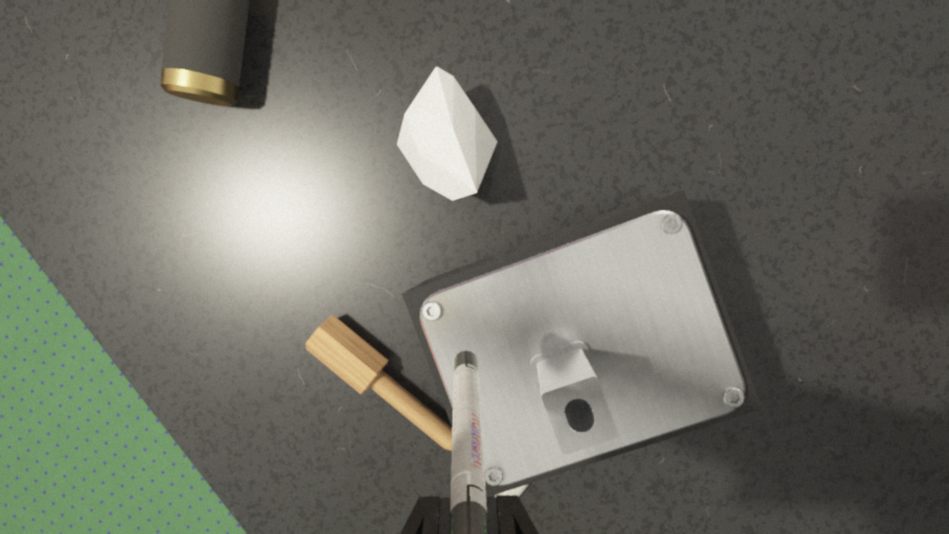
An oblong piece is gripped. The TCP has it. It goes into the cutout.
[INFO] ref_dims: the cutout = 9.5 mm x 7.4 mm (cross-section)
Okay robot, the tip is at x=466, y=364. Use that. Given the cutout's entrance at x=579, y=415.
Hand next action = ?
Tilt the oblong piece's rear end 5° left and 13° towards the camera, pivoting on its tip. Twist it 20° counterclockwise, as seen from its rear end. Shift the oblong piece 30 mm right and 16 mm away from the camera. Then slide it straight in.
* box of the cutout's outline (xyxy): [564, 399, 594, 432]
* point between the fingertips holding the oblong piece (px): x=468, y=509
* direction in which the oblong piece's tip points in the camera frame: [-0.01, -0.28, 0.96]
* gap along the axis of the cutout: 6 mm
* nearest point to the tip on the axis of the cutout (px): x=581, y=422
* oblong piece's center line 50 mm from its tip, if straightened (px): x=442, y=430
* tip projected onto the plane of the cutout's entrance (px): x=467, y=360
